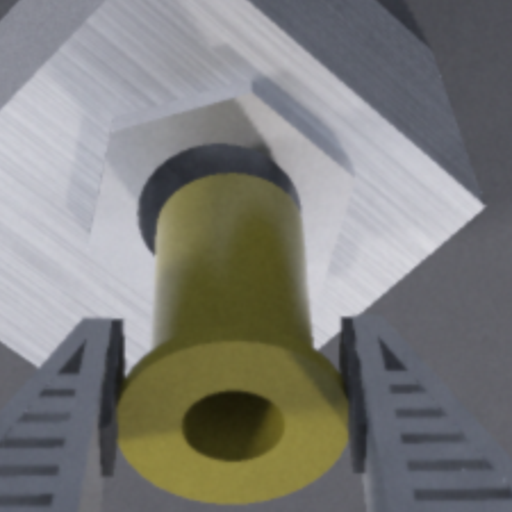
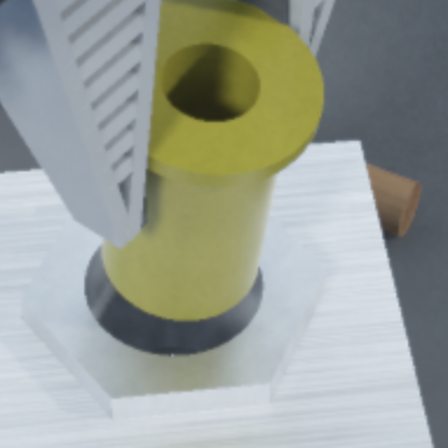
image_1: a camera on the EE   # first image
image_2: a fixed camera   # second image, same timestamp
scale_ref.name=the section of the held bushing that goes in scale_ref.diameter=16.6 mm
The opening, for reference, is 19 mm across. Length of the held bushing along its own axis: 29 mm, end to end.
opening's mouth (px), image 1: (219, 215)
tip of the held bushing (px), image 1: (230, 231)
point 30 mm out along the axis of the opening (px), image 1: (218, 382)
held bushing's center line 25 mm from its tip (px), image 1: (232, 397)
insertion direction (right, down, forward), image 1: [-0.02, -0.45, 0.89]
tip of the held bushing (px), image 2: (180, 254)
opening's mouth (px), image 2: (173, 283)
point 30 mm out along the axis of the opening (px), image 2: (172, 87)
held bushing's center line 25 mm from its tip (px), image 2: (206, 106)
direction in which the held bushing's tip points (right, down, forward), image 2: [-0.08, 0.70, 0.71]
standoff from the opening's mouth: 4 mm
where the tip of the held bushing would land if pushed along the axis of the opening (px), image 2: (180, 276)
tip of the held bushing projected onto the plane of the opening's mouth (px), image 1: (230, 215)

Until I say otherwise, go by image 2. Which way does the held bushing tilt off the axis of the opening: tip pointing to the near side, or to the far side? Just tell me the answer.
far side

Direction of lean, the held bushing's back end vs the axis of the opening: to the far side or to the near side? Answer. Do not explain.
near side

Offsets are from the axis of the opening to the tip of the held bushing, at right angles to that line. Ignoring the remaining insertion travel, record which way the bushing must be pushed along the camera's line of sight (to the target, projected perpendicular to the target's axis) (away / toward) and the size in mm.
Toward, 1 mm

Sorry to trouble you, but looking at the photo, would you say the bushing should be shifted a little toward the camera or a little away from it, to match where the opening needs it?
toward

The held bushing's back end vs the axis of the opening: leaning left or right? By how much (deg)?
right, 5.9°

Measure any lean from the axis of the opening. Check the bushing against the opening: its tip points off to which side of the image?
Left
